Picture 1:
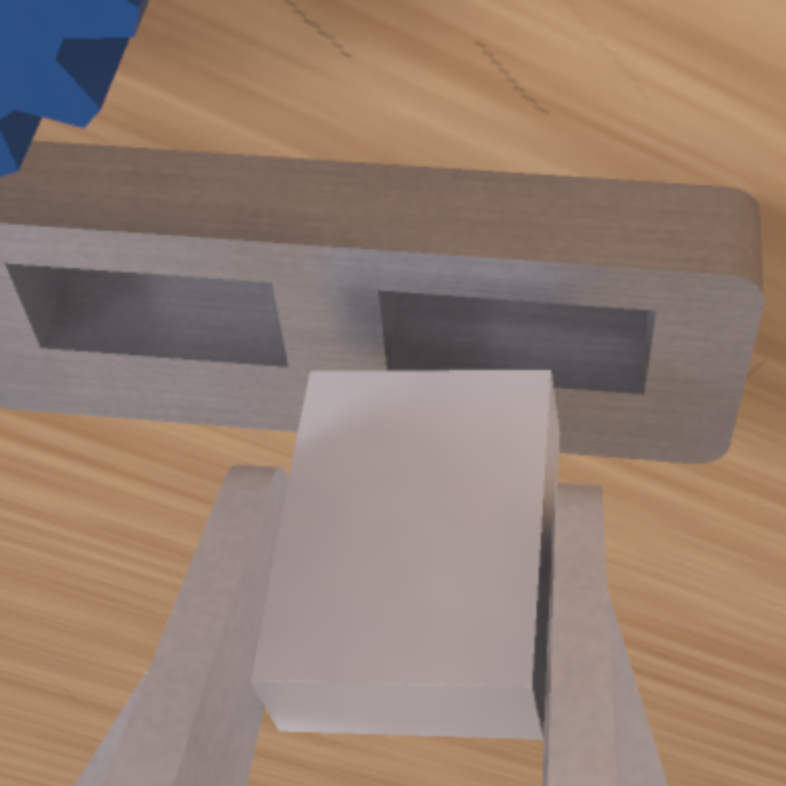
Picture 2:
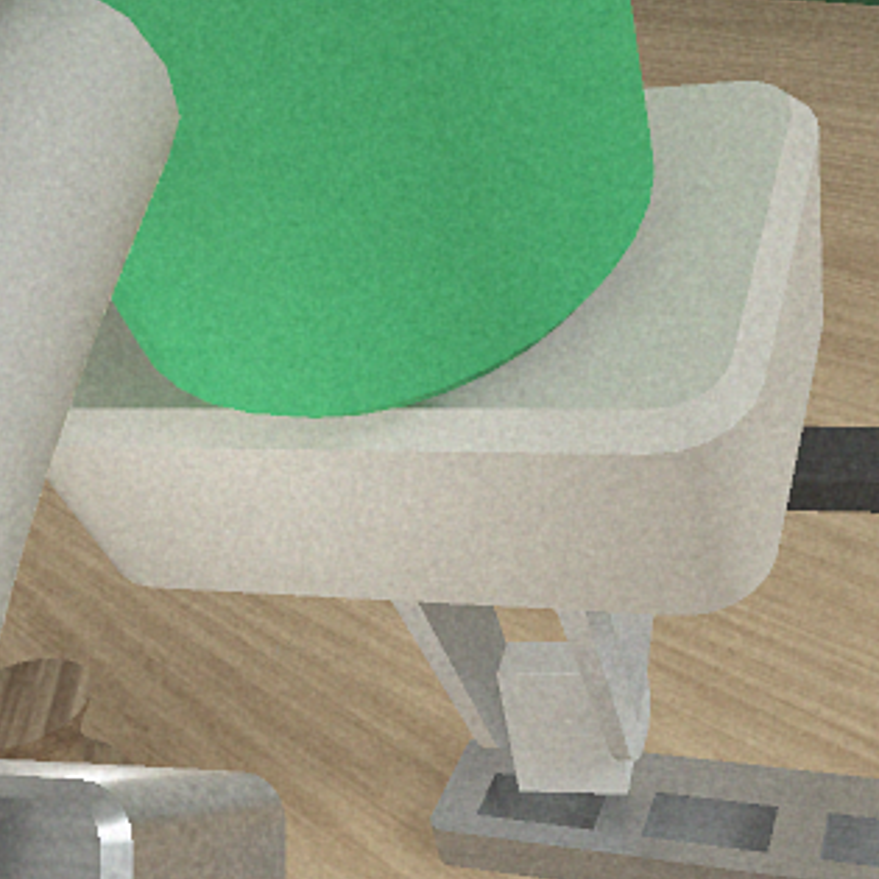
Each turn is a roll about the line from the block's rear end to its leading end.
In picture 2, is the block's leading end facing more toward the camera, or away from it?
away

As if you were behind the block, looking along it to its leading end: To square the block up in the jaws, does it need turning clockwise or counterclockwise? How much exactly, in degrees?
clockwise, 7°
